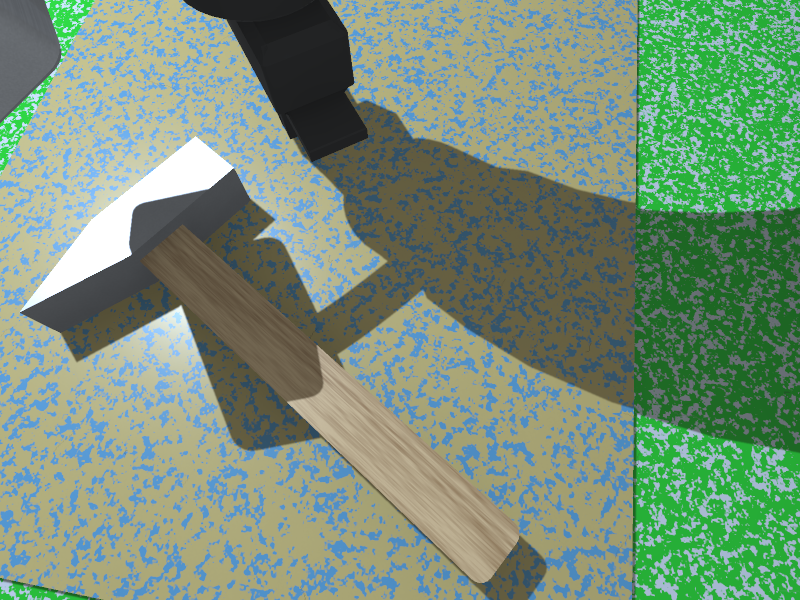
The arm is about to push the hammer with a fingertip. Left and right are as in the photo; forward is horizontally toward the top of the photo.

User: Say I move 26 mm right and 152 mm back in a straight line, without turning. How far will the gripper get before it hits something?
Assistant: About 102 mm
